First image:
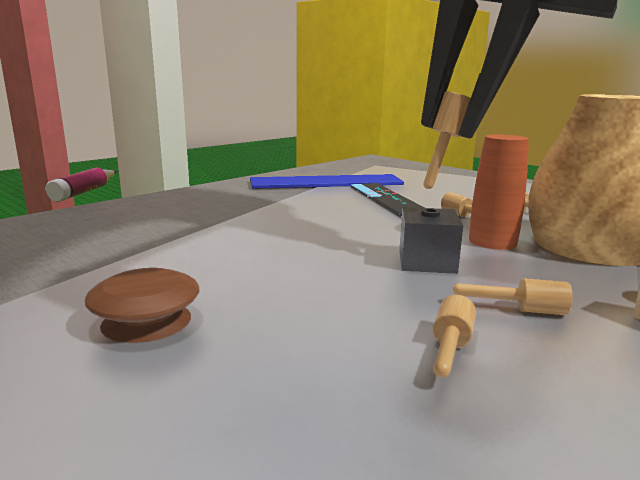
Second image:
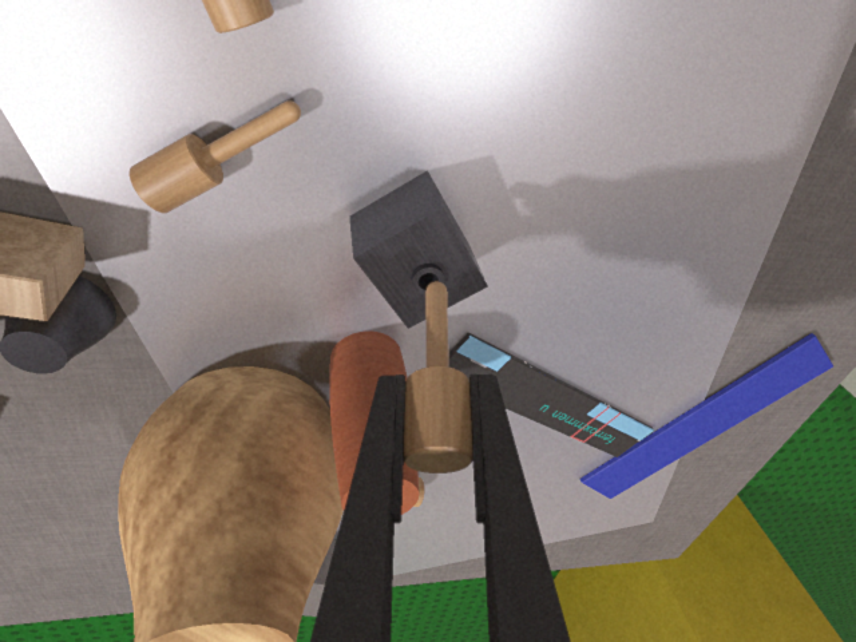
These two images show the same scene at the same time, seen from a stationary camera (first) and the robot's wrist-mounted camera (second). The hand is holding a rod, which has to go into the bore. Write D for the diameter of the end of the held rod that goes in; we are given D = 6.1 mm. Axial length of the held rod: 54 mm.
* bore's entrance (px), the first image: [430, 210]
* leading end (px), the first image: [426, 188]
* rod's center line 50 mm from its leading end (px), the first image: [456, 103]
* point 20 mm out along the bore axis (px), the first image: [433, 177]
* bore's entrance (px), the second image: [428, 281]
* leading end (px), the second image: [436, 284]
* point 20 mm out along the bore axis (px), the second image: [439, 318]
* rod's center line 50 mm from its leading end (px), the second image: [438, 444]
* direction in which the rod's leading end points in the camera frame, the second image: [0.00, -0.80, 0.59]
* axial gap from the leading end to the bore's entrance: 15.1 mm
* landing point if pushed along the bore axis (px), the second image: [428, 257]
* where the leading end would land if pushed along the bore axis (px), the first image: [424, 214]

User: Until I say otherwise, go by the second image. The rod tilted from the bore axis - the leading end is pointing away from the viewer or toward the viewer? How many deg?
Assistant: toward, 12 deg

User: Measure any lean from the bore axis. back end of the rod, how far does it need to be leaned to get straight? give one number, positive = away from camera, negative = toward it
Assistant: -12°

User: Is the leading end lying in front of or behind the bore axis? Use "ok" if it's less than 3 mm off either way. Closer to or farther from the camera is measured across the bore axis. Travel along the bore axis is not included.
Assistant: in front

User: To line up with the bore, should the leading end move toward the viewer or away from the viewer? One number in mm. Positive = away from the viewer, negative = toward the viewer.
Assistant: +9.1

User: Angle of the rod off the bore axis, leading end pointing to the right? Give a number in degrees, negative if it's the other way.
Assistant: +13

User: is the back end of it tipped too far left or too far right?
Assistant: left
